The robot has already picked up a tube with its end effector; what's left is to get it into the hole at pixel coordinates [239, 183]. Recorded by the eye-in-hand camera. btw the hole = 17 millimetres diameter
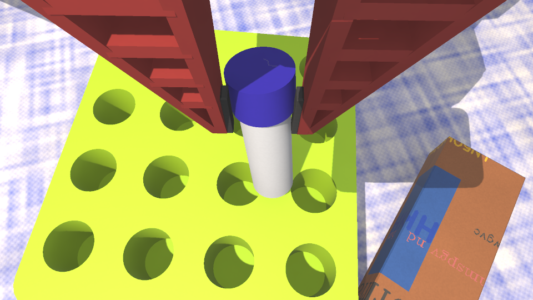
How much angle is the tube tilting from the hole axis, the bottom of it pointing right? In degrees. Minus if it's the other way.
4

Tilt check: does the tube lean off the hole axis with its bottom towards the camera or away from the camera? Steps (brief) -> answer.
Bottom at (273, 181)
50 mm back along its center line: (260, 77)
If it were straight, that would be at (278, 114)
The difference has a component of 41.1 px away from the camera
At about 3.54 px/mm, that's 41.1 / 3.54 = 11.6 mm
Its tail end leans asin(11.6 / 50) = 13° that way, so its bottom points towards the camera
Answer: towards

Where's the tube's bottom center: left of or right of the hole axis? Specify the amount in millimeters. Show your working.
Bottom at (273, 181), hole at (239, 183)
Gap along the axis ≈ 1.7 mm
Pushed straight in, it lands at (272, 183)
Its miss has a component of 33.3 px right
Scale that way ≈ 2.69 px/mm
Offset = 33.3 / 2.69 = 12.4 mm
Answer: right, 12.4 mm
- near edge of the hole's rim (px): (240, 205)
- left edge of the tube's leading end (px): (255, 183)
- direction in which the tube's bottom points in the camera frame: [0.07, 0.61, 0.79]
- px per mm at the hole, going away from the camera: 2.6
